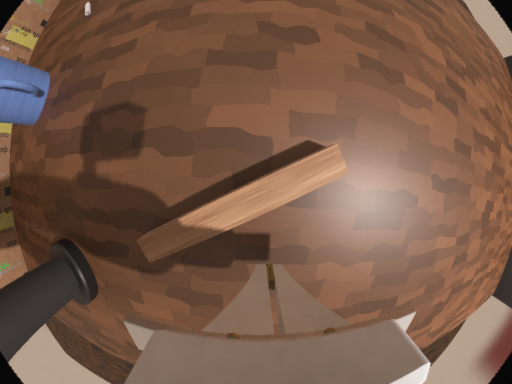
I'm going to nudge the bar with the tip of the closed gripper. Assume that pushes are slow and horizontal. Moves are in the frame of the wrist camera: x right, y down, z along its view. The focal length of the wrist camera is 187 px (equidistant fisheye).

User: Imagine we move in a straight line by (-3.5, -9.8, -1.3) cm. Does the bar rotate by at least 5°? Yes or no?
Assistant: Yes

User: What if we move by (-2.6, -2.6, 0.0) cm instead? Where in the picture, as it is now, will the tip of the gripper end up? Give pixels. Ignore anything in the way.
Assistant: (231, 232)

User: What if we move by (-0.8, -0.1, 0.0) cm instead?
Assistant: (258, 266)
